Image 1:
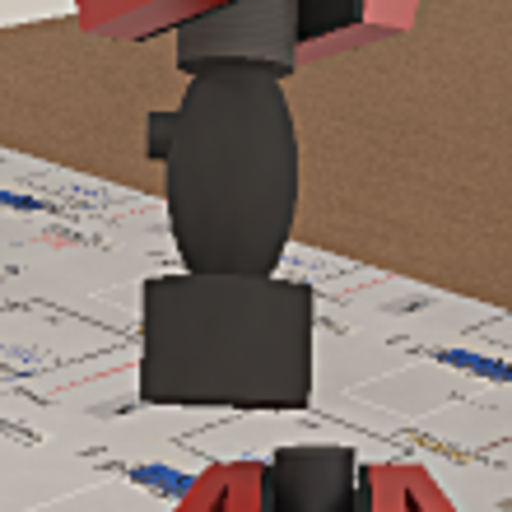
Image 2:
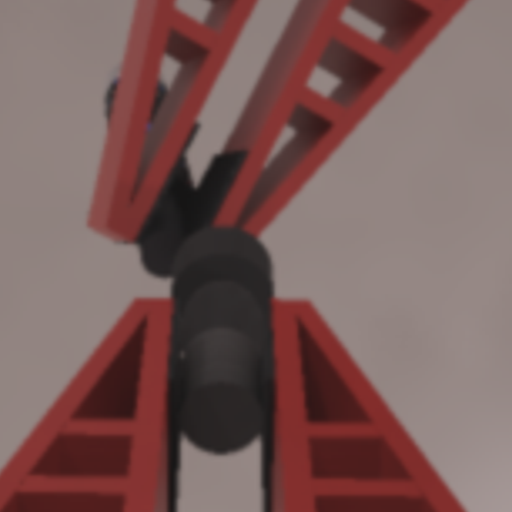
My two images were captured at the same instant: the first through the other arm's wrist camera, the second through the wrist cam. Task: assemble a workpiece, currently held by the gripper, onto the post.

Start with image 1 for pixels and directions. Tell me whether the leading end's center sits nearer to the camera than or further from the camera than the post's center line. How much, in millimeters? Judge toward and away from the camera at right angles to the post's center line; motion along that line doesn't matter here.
Nearer, 2.7 mm

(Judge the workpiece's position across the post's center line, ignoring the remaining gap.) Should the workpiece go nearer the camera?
No

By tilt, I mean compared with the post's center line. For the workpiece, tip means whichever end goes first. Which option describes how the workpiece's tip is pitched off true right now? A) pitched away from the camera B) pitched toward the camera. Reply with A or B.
B

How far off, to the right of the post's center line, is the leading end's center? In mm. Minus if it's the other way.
-7.2

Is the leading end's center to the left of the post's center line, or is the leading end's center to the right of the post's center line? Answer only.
Left

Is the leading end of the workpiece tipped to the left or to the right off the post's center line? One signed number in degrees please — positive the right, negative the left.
-2.5

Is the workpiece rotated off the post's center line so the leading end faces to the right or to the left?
Left
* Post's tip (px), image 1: (314, 449)
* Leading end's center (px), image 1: (225, 405)
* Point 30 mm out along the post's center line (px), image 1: (312, 72)
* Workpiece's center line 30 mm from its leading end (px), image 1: (237, 26)
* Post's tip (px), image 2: (165, 255)
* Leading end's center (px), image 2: (222, 271)
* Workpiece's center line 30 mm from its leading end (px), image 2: (221, 376)
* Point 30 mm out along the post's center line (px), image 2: (180, 336)
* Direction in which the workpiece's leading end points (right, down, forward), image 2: [0.01, -0.49, 0.87]
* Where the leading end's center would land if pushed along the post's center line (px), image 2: (220, 261)
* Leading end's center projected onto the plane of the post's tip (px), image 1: (225, 454)

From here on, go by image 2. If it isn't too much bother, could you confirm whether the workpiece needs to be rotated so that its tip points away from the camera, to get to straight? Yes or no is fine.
Yes

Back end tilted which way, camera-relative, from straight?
Away from the camera.
